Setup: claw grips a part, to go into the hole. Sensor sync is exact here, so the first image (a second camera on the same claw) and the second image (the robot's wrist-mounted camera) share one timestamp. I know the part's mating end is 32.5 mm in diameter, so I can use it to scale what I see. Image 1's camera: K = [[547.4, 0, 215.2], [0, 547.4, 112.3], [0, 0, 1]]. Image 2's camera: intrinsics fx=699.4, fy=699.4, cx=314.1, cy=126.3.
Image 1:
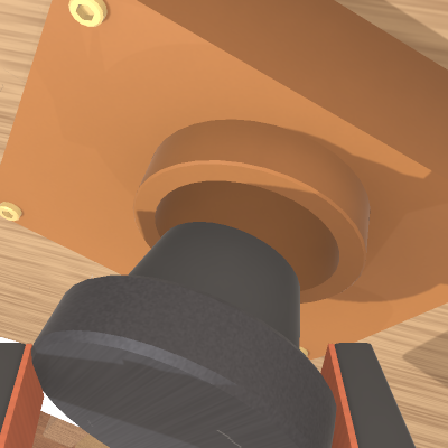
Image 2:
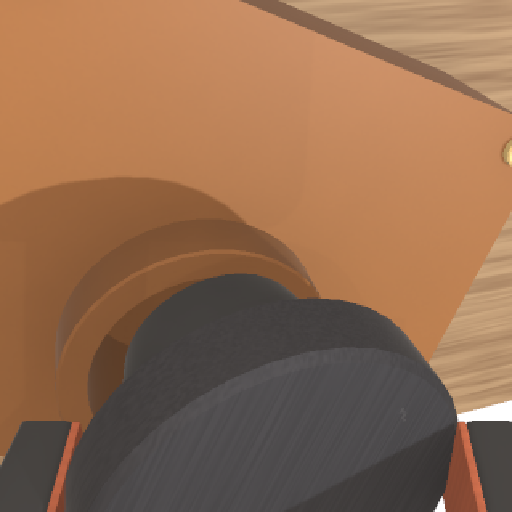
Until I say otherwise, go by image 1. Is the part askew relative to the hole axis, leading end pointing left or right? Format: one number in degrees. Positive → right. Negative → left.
5
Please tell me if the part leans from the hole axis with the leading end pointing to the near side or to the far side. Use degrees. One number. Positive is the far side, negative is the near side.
3
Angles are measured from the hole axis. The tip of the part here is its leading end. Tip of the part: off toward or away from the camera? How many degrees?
Away, 3°
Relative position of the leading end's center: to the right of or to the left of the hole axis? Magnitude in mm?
1.5 mm left
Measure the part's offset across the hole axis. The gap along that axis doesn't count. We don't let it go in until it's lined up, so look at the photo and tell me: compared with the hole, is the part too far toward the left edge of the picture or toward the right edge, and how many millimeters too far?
Toward the left edge, 1.5 mm
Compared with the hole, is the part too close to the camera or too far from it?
Too far
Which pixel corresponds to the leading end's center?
[227, 272]
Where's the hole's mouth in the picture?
[243, 242]
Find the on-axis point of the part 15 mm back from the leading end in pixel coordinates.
[197, 349]
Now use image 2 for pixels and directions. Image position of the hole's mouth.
[203, 373]
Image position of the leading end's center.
[219, 351]
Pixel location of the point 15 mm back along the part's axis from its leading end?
[252, 431]
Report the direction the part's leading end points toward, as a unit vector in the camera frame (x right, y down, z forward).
[-0.39, -0.40, 0.83]
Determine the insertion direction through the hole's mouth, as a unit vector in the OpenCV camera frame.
[-0.32, -0.35, 0.88]
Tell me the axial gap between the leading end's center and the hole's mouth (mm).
3.1
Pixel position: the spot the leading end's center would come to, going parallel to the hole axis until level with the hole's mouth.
[214, 338]
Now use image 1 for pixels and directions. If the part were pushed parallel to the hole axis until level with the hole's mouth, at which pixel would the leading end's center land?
[231, 257]
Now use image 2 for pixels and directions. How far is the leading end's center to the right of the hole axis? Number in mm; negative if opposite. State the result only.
3.0
